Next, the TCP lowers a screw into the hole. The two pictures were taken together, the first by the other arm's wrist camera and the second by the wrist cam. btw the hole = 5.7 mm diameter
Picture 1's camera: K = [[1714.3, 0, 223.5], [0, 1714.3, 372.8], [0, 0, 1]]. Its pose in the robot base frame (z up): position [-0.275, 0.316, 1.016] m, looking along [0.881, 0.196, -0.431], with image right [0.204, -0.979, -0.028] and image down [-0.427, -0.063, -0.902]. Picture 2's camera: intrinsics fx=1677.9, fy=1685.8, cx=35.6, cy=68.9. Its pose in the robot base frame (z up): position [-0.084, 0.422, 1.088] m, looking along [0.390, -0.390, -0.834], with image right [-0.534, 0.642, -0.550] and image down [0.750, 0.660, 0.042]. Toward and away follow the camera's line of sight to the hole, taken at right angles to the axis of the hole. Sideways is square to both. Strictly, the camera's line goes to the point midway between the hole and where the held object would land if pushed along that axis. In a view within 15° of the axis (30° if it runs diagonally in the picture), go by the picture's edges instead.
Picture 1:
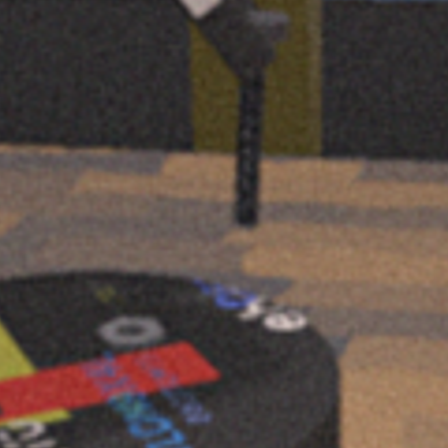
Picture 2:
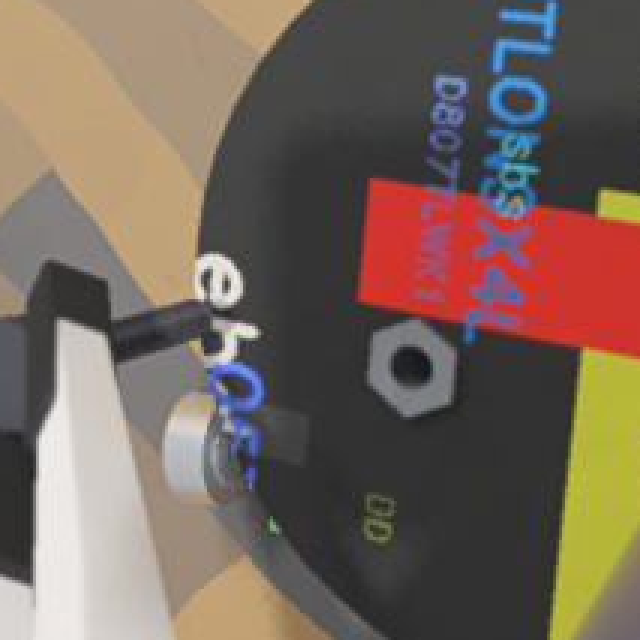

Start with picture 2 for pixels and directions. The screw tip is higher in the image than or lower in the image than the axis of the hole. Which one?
higher
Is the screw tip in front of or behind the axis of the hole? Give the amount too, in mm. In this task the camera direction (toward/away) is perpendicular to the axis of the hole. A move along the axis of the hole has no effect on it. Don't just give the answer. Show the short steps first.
Picture 2: tip at (197, 317), hole at (410, 367)
Picture 1: tip at (245, 226), hole at (130, 330)
Let g be the gap along the axis, d the offset away from picture 2's camera, and s the offset downward in picture 2
s ≈ -15.7 mm
In picture 2 it looks 19.7 mm out along the axis: 0.41 g + 0.91 d + 0.08 s = 19.7
In picture 1 it looks 17.5 mm out along the axis: 0.91 g + 0.32 d + 0.25 s = 17.5
Solving: g = 18.4 mm, d = 14.8 mm
Final answer: 14.8 mm behind
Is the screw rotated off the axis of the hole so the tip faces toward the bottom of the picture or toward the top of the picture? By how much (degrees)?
2° down
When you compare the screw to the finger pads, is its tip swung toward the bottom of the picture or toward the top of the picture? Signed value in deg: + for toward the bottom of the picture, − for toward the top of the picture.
-2
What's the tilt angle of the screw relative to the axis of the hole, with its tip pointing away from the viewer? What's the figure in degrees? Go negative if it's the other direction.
-4
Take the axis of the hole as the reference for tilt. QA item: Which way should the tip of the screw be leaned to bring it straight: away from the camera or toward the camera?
The tip should be leaned 4° away from the camera.
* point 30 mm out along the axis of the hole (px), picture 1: (122, 174)
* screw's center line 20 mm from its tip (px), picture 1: (250, 117)
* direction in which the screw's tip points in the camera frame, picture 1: [-0.04, 0.92, 0.39]
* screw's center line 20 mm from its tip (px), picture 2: (102, 346)
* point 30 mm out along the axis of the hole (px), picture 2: (312, 419)
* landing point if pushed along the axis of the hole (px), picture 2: (263, 294)
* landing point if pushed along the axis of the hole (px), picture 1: (247, 320)
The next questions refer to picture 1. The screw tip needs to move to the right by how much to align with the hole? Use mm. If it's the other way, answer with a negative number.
-21.4
